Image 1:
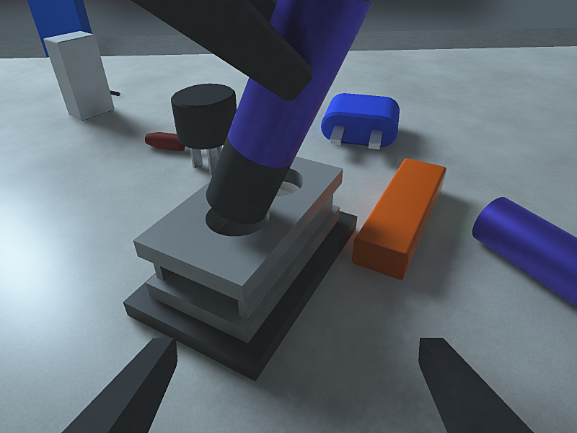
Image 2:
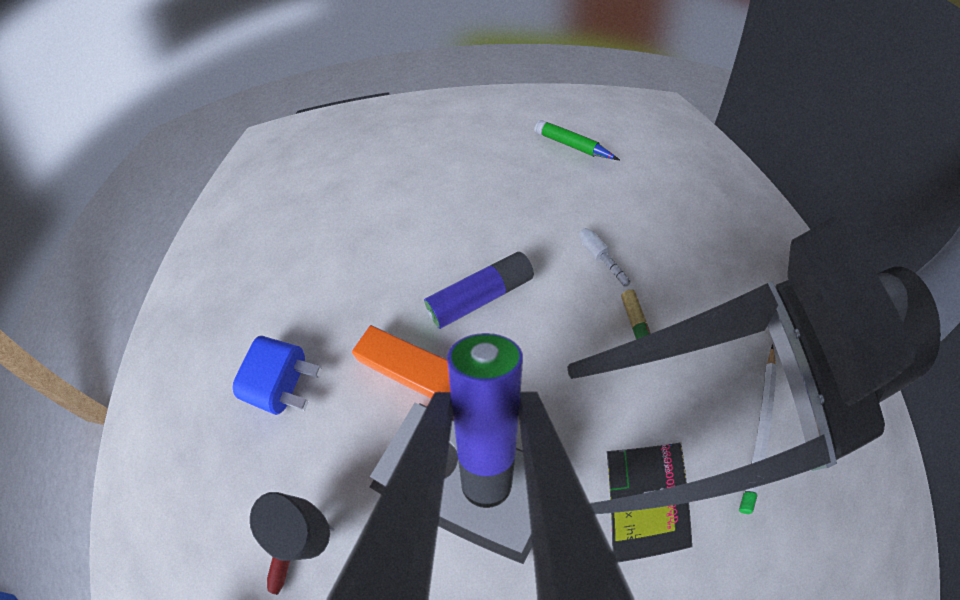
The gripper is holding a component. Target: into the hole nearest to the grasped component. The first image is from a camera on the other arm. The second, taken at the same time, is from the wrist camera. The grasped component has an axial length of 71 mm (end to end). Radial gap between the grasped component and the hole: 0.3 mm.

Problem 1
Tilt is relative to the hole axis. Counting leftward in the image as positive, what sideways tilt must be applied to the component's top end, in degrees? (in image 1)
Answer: 22.9°
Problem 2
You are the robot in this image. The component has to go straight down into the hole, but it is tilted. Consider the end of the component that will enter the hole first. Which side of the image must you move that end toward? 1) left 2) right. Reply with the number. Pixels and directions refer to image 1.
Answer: 2
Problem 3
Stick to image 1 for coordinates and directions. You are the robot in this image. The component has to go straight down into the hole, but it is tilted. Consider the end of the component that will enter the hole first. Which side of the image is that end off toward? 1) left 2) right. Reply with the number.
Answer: 1
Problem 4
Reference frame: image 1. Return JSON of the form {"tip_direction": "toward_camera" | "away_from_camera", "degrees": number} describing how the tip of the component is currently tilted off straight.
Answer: {"tip_direction": "away_from_camera", "degrees": 5.1}
